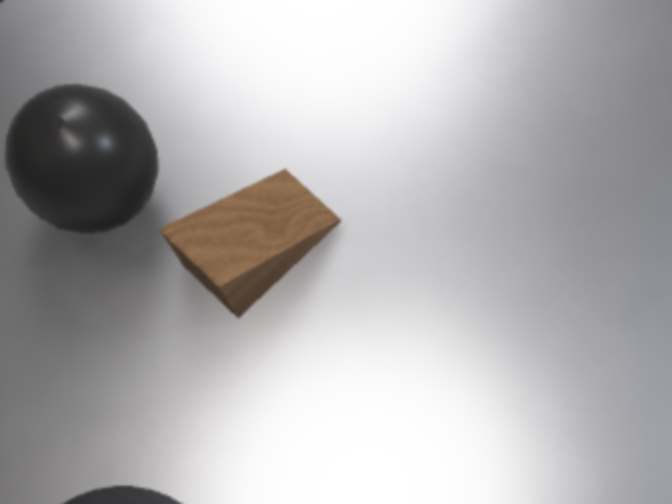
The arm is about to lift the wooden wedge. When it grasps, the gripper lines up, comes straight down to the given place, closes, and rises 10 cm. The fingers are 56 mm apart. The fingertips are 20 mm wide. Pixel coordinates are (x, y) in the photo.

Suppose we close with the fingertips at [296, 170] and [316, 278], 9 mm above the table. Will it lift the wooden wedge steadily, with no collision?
No
